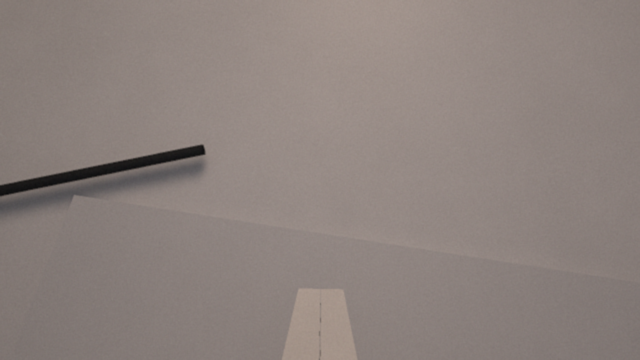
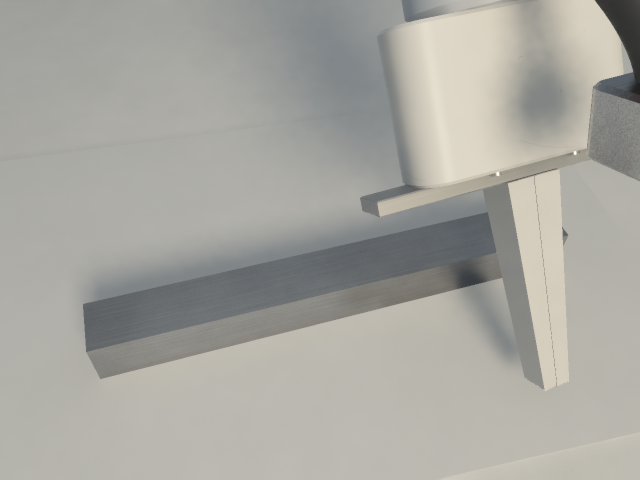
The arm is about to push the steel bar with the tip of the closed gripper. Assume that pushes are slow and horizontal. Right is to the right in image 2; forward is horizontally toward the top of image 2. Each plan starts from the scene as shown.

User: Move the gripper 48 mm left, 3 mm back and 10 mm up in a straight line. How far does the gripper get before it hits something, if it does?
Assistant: All the way

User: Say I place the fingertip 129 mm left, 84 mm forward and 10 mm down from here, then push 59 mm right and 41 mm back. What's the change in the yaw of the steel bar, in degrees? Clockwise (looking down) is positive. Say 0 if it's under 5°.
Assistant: 0

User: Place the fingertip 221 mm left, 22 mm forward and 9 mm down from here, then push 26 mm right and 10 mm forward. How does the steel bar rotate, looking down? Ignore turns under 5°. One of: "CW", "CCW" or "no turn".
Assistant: no turn

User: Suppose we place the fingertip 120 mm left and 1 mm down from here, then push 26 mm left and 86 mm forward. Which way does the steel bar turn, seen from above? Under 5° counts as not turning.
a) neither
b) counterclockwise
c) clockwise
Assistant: c

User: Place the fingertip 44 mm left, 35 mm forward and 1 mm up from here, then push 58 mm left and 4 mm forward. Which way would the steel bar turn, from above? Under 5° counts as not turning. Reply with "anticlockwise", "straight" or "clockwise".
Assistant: straight

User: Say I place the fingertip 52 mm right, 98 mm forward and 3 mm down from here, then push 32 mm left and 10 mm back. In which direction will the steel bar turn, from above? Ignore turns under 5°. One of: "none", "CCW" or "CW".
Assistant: none

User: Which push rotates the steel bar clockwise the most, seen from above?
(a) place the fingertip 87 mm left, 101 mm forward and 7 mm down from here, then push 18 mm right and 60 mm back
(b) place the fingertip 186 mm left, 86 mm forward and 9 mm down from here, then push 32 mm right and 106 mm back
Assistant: (a)

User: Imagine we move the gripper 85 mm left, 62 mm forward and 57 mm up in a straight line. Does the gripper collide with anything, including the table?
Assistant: No
